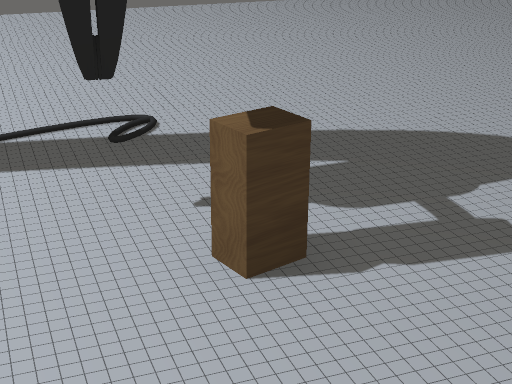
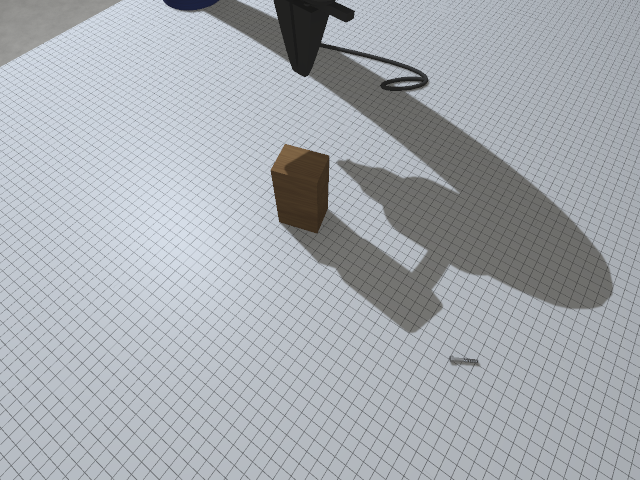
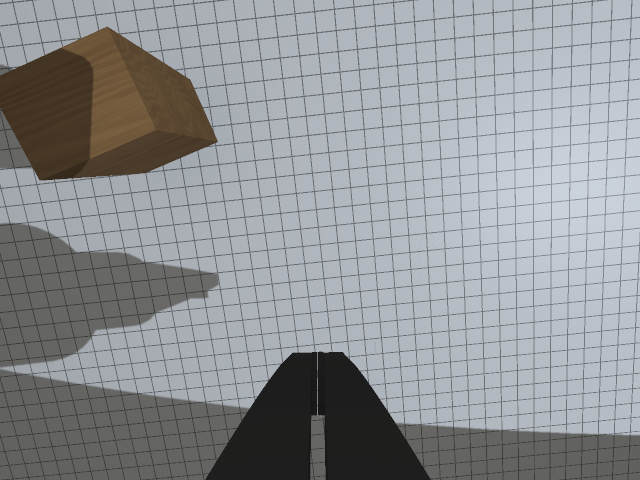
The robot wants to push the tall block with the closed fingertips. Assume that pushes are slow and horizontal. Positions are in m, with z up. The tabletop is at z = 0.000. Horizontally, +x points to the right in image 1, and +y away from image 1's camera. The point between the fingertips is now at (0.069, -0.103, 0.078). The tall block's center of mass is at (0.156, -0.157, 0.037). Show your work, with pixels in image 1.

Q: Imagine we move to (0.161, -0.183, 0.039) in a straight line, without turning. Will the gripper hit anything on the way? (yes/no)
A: Path of the gripper's tip: (98, 79) to (271, 206)
Height above the table: 0.078 m to 0.039 m
After 0.079 m, a finger hits the tall block at (224, 116).
Answer: yes
